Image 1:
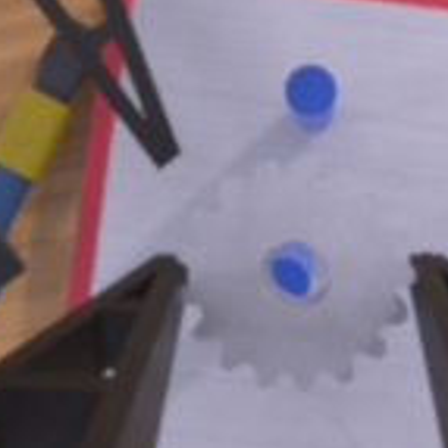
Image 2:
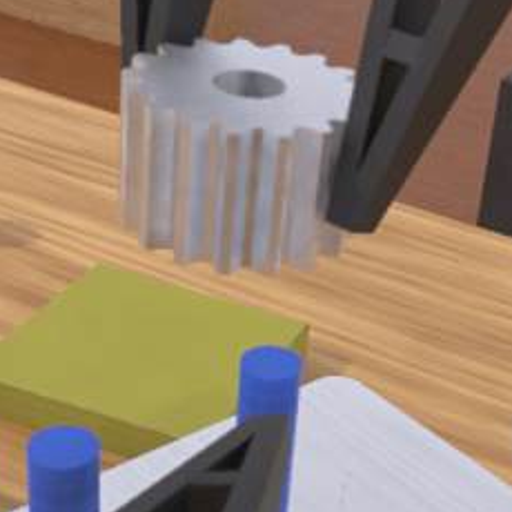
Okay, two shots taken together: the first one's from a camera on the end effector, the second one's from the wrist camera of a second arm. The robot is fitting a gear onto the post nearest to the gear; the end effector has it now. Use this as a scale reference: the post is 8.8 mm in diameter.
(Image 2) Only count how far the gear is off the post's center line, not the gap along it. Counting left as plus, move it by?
-5.8 mm
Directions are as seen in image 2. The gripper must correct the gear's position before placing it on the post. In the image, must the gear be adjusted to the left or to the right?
To the right
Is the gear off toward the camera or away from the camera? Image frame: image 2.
toward the camera
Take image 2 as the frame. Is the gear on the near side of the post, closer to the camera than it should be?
Yes
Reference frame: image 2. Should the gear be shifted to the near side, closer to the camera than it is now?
No
